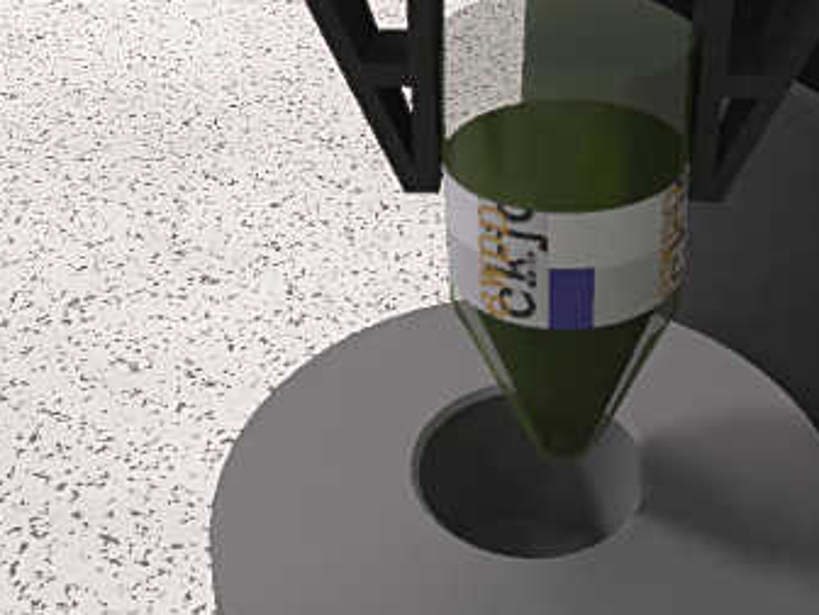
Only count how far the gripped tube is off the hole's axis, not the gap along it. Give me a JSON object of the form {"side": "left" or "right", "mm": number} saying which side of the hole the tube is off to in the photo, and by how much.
{"side": "right", "mm": 3.4}
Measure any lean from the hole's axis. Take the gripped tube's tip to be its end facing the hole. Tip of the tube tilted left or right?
Right
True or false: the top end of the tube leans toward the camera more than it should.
False
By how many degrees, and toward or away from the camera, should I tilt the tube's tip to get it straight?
1.9 degrees, away from the camera.
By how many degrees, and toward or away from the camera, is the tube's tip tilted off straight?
1.9 degrees, toward the camera.
